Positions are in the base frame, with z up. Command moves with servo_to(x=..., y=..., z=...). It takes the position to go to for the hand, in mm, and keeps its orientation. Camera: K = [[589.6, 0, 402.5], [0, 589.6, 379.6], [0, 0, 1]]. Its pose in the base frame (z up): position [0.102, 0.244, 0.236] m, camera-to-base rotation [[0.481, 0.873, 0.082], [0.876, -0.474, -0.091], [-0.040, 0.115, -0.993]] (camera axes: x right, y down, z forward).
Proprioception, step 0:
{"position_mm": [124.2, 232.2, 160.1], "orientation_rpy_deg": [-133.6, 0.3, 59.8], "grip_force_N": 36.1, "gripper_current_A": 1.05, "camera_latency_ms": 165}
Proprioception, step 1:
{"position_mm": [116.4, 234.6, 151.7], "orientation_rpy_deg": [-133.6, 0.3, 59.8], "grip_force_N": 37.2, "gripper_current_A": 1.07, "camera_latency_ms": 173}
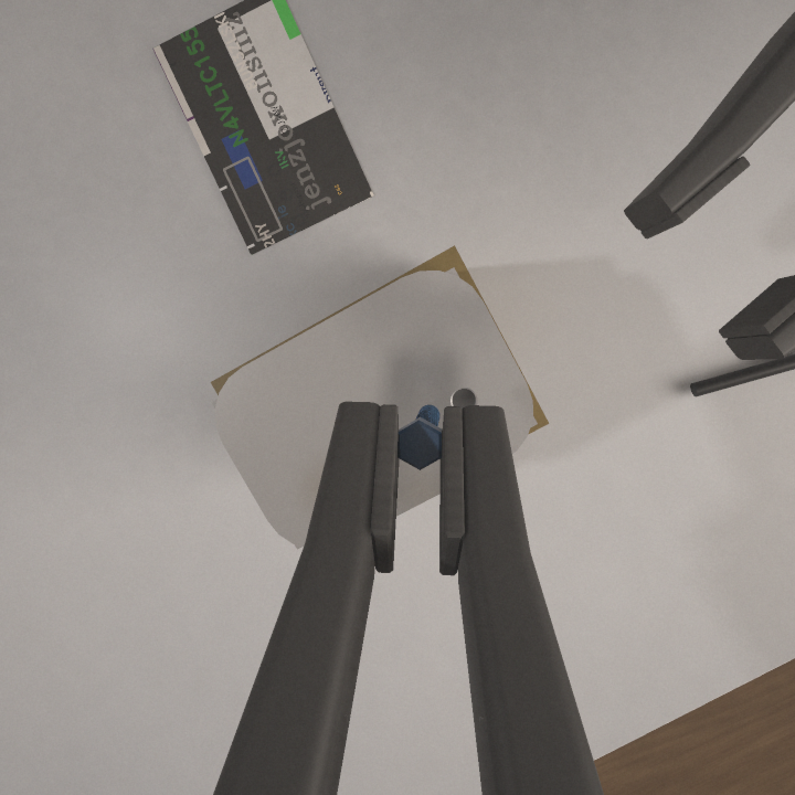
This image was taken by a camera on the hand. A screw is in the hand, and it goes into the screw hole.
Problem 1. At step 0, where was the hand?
[124.2, 232.2, 160.1]
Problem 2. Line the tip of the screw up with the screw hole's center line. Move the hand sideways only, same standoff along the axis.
servo_to(x=121.4, y=240.9, z=151.7)
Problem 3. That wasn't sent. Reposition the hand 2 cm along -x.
servo_to(x=96.4, y=234.6, z=151.7)
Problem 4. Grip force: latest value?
37.2 N
